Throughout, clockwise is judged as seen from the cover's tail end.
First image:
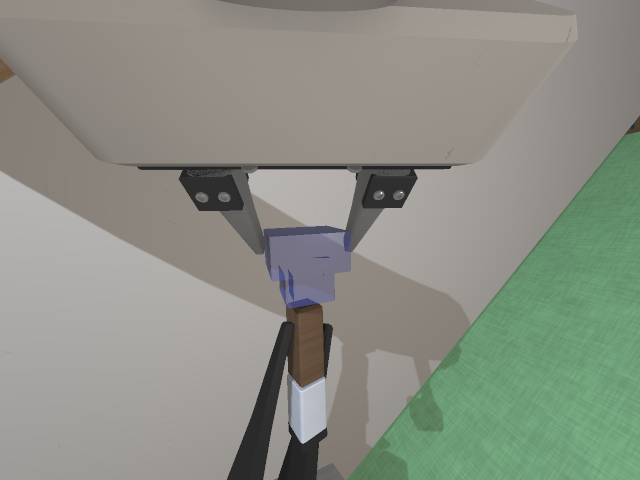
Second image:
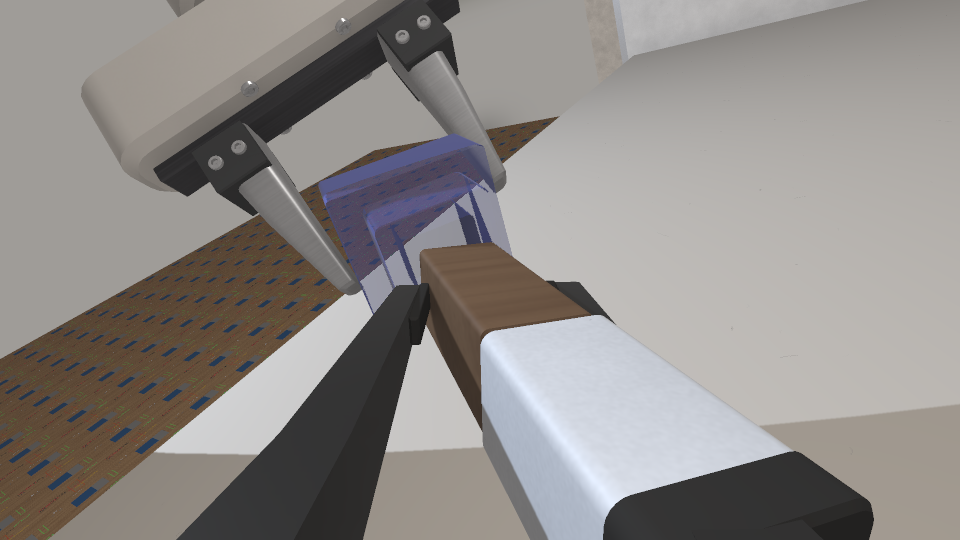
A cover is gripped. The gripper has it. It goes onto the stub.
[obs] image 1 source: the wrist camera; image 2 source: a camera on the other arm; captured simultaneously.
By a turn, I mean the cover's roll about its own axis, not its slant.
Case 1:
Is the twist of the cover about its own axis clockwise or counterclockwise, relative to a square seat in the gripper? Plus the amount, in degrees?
counterclockwise, 15°
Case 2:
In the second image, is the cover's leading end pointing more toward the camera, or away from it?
toward
